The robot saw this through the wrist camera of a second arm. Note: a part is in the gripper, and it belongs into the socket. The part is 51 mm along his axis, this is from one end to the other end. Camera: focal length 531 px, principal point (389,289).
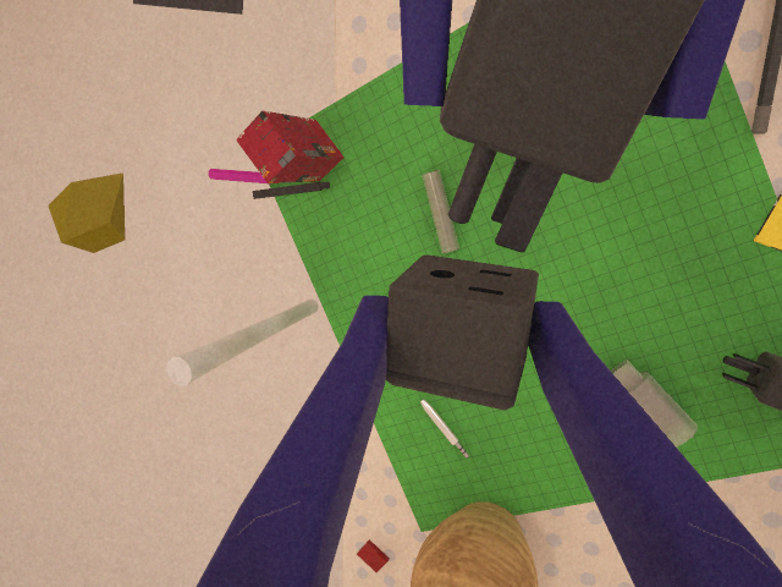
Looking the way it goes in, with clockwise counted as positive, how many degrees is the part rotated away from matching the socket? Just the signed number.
-15
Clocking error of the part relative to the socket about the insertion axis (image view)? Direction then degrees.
CCW 15 deg
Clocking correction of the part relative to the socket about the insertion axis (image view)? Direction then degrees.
CW 15 deg
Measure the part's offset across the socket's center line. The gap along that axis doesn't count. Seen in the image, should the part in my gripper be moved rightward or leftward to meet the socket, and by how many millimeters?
Leftward, 2.3 mm
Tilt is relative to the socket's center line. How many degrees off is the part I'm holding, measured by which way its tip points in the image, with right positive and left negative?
-16°
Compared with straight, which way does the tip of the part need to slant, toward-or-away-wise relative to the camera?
Toward the camera
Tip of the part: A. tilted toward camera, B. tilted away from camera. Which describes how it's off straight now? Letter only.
B
